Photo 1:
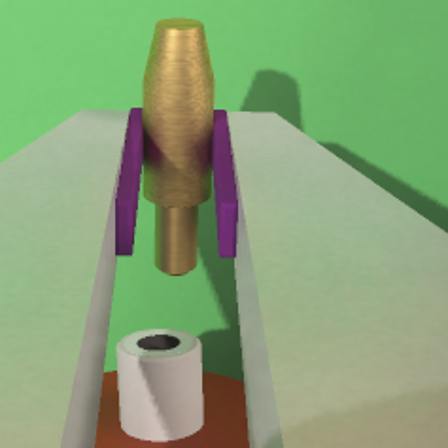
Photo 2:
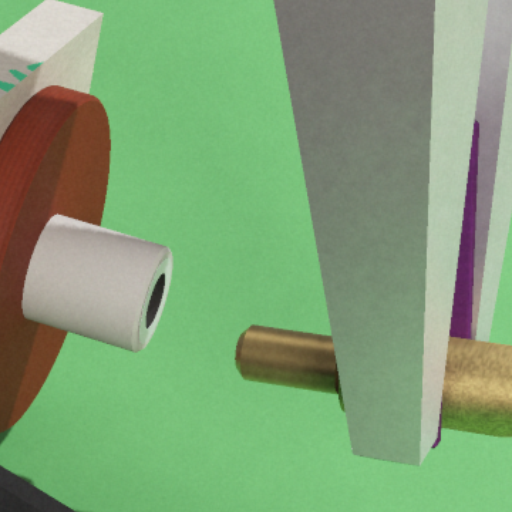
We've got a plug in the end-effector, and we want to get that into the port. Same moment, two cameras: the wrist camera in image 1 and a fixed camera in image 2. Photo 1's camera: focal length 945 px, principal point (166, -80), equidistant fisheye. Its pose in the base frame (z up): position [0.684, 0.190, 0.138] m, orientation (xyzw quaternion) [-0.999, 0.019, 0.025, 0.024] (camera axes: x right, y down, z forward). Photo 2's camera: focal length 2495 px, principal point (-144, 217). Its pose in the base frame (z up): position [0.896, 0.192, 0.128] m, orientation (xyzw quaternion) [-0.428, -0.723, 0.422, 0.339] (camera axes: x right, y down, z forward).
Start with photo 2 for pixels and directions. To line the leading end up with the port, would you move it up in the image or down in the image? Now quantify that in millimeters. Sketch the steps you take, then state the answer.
Leading end at (241, 351), port at (155, 300)
Gap along the axis ≈ 10.0 mm
Pushed straight in, it lands at (145, 321)
Its miss has a component of 22.8 px down in the image
Scale that way ≈ 10.08 px/mm
Offset = 22.8 / 10.08 = 2.3 mm
=> up, 2.3 mm
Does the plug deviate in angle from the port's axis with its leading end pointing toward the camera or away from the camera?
away
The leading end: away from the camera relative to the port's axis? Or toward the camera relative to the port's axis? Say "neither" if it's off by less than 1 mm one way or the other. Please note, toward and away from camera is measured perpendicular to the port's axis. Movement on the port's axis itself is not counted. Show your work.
Photo 2: leading end at (241, 351), port at (155, 300)
Photo 1: leading end at (175, 268), port at (158, 342)
Let g be the gap along the axis, d the offset away from photo 2's camera, and s the offset downward in photo 2
s ≈ 2.3 mm
In photo 2 it looks 9.4 mm out along the axis: 0.98 g + 0.2 d = 9.4
In photo 1 it looks 2.6 mm across the axis (right is positive): -0.86 d + 0.51 s = 2.6
Solving: g = 9.9 mm, d = -1.7 mm
=> toward
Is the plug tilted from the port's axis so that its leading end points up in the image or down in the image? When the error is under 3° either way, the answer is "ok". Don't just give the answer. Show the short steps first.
Leading end at (241, 351)
20 mm back along its center line: (445, 382)
If it were straight, that would be at (442, 412)
The difference has a component of 30.2 px up in the image
At about 10.58 px/mm, that's 30.2 / 10.58 = 2.9 mm
Its rear end leans asin(2.9 / 20) = 8° that way, so its leading end points down in the image
=> down
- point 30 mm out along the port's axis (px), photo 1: (149, 120)
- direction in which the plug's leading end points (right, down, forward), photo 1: [-0.01, 0.99, 0.14]
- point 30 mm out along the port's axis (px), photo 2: (451, 390)
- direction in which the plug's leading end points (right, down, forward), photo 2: [-0.89, -0.12, 0.44]
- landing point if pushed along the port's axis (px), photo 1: (178, 338)
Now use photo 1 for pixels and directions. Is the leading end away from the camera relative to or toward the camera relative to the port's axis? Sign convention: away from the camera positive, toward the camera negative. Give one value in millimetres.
1.1
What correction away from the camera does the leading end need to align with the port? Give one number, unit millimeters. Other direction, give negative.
-1.1
